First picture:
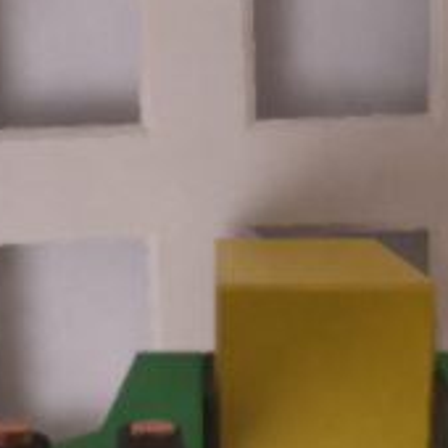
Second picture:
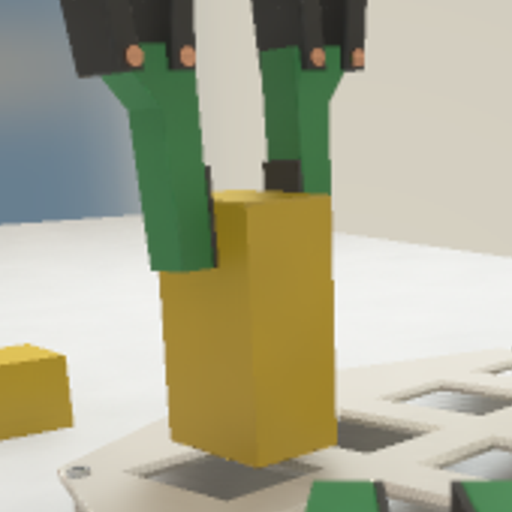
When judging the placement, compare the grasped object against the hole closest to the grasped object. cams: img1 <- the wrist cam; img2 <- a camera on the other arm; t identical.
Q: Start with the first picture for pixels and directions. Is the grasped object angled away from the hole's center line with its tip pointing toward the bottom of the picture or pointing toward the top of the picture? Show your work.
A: Tip at [292, 342]
50 mm back along its center line: [313, 400]
If it were straight, that would be at [313, 412]
The difference has a component of 12.0 px toward the top of the picture
At about 6.69 px/mm, that's 12.0 / 6.69 = 1.8 mm
Its back end leans asin(1.8 / 50) = 2° that way, so its tip points toward the bottom of the picture
=> down
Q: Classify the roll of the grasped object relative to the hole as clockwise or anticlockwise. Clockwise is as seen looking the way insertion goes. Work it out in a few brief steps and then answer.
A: Across its tip, its midline runs from [218, 342] to [366, 342]
Matched to the hole, that would run from [218, 345] to [366, 340]
So it's rolled about 2° clockwise
=> clockwise
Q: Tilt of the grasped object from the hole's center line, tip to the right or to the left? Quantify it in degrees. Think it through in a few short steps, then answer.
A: Tip at [292, 342]
50 mm back along its center line: [313, 400]
If it were straight, that would be at [313, 412]
The difference has a component of 0.0 px to the left
At about 6.86 px/mm, that's 0.0 / 6.86 = 0.0 mm
Its back end leans asin(0.0 / 50) = 0° that way
=> 0 deg
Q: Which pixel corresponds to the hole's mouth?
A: [346, 343]
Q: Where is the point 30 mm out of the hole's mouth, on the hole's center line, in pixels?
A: [365, 380]
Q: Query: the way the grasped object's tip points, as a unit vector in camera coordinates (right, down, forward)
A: [0.00, -0.17, 0.98]
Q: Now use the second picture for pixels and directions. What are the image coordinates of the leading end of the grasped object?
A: [252, 444]
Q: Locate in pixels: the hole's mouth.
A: [222, 469]
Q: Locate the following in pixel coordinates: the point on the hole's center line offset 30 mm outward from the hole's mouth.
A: [213, 362]
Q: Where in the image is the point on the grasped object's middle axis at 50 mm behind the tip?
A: [244, 264]
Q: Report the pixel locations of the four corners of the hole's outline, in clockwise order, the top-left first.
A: [130, 470], [217, 445], [315, 468], [227, 497]
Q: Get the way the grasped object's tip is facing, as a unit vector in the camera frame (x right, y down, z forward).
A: [0.02, 0.95, 0.32]
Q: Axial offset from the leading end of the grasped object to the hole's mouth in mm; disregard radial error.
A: 5.2 mm
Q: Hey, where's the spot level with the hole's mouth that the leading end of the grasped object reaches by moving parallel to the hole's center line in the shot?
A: [254, 461]
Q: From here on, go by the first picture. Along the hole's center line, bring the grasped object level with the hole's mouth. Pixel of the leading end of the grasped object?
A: [291, 336]
